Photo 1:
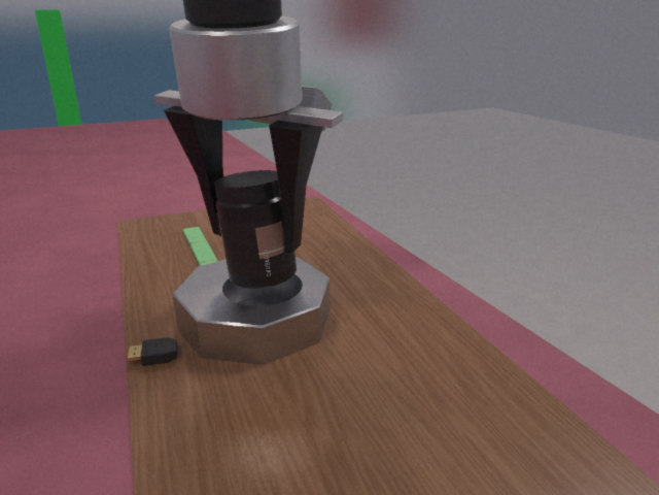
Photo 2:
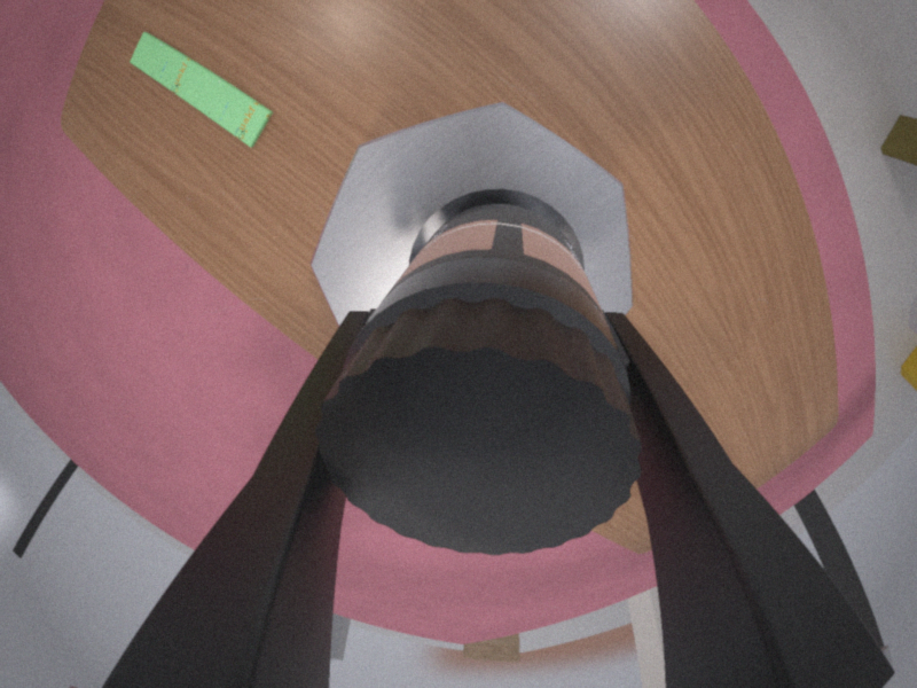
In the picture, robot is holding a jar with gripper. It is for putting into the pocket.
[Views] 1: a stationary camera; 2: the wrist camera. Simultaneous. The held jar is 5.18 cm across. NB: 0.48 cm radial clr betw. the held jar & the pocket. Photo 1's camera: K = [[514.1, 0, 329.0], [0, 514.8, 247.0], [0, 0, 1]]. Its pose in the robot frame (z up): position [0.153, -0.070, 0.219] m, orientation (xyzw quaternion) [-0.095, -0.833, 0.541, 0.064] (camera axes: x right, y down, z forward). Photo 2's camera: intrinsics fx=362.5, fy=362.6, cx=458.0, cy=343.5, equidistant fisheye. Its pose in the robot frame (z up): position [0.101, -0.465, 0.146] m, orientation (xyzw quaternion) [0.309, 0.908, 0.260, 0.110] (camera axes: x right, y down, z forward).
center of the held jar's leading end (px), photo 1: [263, 274]
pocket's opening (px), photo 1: [262, 285]
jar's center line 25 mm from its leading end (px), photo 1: [259, 244]
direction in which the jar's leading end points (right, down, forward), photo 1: [0.09, 0.93, 0.36]
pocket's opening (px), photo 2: [497, 278]
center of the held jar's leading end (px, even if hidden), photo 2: [499, 283]
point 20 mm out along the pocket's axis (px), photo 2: [501, 304]
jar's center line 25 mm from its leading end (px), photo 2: [495, 320]
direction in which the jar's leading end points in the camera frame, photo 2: [0.14, -0.53, 0.83]
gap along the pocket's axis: 8.5 mm
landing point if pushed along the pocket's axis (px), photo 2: [497, 273]
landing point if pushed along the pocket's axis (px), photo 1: [264, 284]

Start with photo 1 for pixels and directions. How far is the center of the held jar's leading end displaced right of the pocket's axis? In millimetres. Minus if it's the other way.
1.1

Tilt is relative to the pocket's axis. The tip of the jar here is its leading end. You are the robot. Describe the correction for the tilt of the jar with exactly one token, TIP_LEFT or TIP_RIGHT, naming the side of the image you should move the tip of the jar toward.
TIP_LEFT

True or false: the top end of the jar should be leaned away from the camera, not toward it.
False

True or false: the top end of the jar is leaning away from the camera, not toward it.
True

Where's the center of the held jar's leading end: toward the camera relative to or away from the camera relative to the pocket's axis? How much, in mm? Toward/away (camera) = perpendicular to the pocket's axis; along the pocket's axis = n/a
1.4 mm away
